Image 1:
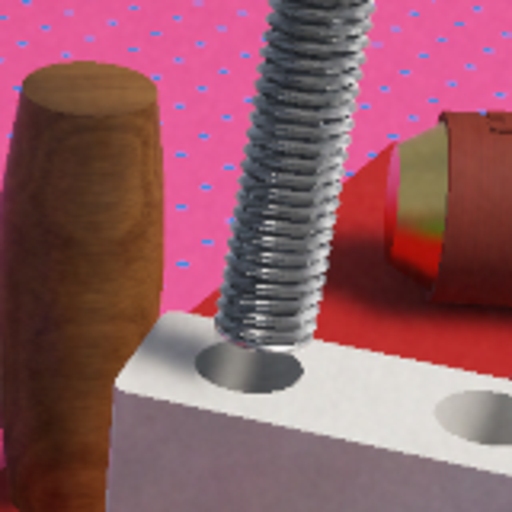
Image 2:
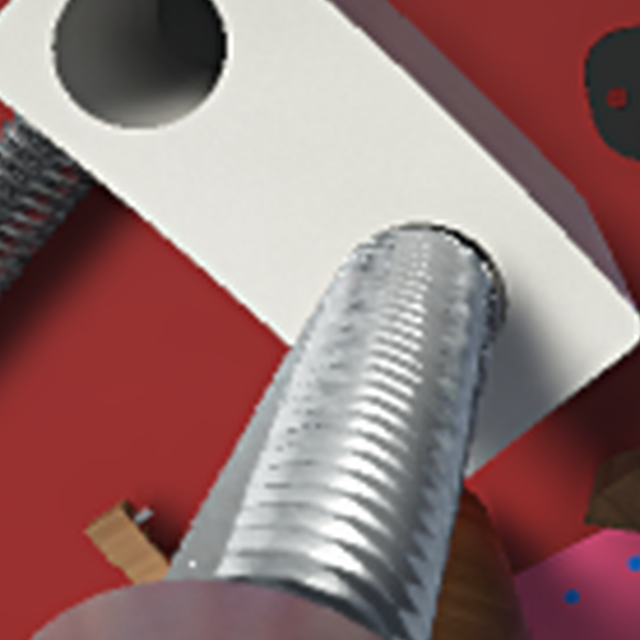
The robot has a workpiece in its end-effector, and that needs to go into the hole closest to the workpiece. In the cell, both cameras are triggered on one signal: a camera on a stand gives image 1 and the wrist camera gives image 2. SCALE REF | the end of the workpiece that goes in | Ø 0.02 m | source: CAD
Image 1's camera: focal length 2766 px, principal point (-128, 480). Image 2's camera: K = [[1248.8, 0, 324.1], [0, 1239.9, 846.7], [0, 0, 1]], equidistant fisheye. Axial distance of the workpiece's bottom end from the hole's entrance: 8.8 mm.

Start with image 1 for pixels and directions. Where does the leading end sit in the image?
(262, 333)

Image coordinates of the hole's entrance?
(248, 366)

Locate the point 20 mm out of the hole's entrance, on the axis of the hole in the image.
(258, 276)

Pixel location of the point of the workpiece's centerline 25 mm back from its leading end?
(284, 214)

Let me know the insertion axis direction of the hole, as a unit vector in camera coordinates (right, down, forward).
[-0.02, 0.85, 0.52]

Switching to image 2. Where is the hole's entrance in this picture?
(421, 303)

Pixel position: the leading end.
(416, 301)

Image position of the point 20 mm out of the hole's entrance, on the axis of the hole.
(418, 354)

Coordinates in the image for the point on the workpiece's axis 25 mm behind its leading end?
(386, 379)

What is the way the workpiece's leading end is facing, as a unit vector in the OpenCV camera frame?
[0.18, -0.69, 0.70]

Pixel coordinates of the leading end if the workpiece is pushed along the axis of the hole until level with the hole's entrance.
(417, 281)

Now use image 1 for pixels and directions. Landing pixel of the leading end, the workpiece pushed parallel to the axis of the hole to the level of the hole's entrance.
(258, 373)

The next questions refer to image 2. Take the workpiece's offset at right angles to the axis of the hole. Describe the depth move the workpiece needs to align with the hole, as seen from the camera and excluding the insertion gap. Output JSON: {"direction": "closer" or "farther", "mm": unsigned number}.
{"direction": "farther", "mm": 2.9}

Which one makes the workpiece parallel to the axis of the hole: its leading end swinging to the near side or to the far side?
Far side

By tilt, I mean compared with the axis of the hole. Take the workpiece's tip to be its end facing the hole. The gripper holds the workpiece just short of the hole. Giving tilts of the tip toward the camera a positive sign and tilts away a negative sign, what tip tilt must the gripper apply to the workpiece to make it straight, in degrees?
-3°

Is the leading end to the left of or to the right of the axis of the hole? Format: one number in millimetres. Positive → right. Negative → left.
-0.7

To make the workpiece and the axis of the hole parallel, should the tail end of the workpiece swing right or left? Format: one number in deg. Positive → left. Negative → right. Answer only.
-6

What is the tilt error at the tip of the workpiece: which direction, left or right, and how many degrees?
Right, 6°

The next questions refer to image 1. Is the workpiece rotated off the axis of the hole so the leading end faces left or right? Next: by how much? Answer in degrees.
4° left

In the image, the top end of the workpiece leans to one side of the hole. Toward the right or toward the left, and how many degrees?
Toward the right, 4°
